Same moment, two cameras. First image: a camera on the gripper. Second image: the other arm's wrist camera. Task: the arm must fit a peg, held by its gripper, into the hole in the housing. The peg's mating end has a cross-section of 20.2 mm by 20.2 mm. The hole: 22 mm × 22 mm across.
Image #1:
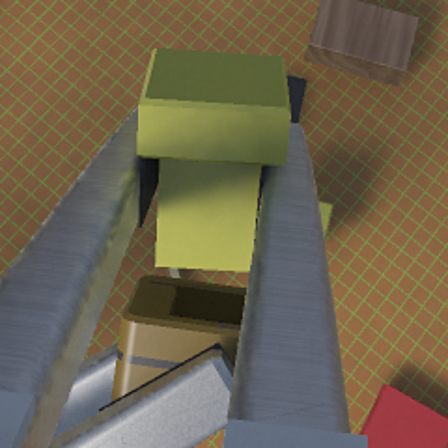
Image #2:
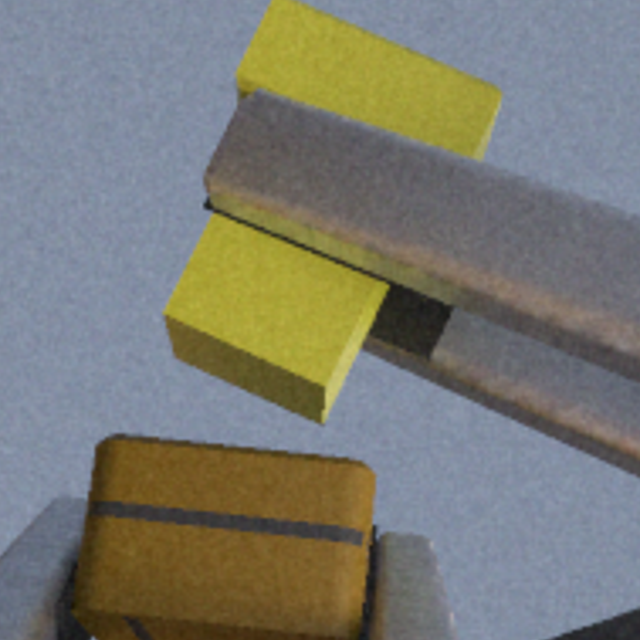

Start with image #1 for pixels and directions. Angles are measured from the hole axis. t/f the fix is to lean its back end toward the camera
false
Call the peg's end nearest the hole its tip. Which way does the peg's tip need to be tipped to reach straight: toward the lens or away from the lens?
Toward the lens, by 19°.
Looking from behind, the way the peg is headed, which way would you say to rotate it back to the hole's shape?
Clockwise.
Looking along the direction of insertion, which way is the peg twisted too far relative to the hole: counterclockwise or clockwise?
counterclockwise
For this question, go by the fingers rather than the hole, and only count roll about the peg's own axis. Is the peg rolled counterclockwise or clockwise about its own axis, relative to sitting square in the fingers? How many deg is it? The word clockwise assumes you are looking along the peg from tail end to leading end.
counterclockwise, 6 degrees
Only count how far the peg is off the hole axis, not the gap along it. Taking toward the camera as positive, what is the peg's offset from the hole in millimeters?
-0.9 mm
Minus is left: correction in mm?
5.6 mm
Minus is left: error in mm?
-5.6 mm
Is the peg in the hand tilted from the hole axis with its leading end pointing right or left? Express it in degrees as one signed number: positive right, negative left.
3
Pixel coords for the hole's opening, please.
(223, 304)
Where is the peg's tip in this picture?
(206, 242)
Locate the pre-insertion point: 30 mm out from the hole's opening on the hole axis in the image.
(243, 168)
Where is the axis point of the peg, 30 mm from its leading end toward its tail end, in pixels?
(214, 116)
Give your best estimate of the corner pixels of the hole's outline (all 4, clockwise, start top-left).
(177, 282), (273, 296), (274, 329), (168, 314)
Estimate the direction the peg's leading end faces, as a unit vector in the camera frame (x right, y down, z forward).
[-0.08, 0.92, 0.40]
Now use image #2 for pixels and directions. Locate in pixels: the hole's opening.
(243, 489)
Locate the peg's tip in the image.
(246, 372)
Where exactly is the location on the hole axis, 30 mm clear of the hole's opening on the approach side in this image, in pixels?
(273, 256)
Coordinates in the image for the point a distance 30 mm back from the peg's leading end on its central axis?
(353, 152)
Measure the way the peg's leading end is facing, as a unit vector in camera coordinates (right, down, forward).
[-0.43, 0.89, -0.15]
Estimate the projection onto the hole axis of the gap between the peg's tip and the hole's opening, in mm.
12.8 mm
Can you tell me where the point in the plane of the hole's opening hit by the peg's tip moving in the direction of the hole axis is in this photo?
(232, 476)
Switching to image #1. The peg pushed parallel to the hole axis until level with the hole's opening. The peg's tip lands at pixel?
(198, 299)
